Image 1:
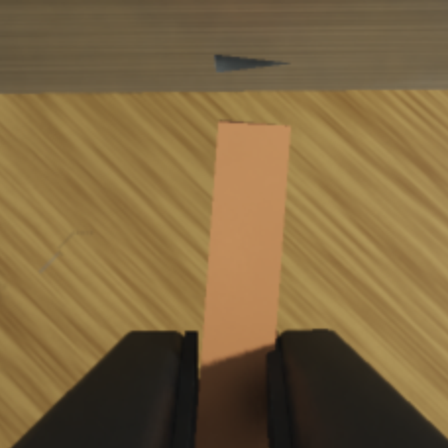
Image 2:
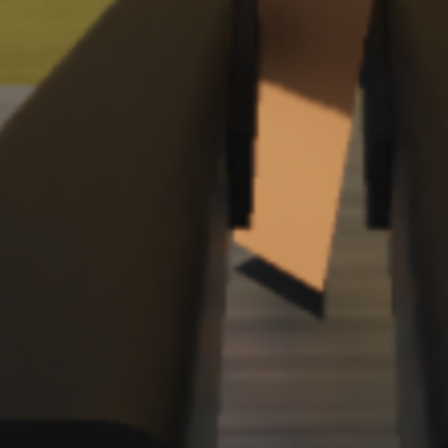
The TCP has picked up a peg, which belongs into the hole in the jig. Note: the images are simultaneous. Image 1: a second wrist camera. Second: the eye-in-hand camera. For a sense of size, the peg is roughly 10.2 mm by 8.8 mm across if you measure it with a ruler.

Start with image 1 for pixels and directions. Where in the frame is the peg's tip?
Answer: (243, 122)
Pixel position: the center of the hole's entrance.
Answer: (241, 63)
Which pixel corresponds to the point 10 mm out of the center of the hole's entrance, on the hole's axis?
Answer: (242, 143)
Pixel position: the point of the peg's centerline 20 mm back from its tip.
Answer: (231, 283)
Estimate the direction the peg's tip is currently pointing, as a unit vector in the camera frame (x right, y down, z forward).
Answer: [0.07, -1.00, 0.01]
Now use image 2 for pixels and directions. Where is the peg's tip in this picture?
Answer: (292, 242)
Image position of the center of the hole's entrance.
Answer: (294, 268)
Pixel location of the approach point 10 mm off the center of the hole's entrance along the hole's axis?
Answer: (293, 230)
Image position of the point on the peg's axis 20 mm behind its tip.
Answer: (308, 125)
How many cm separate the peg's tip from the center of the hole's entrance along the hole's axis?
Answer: 0.7 cm
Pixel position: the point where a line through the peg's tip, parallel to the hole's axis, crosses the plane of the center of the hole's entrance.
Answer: (292, 270)
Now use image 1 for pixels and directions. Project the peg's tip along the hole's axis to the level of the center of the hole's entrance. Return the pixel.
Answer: (242, 63)
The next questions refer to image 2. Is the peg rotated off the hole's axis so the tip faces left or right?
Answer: Left
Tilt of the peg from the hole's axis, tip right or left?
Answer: Left
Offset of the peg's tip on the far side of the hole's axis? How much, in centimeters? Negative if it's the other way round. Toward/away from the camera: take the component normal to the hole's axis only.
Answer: 0.0
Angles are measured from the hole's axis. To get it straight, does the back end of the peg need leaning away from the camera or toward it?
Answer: Toward the camera
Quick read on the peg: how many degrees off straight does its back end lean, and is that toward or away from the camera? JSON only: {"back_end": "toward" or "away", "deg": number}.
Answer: {"back_end": "away", "deg": 9}
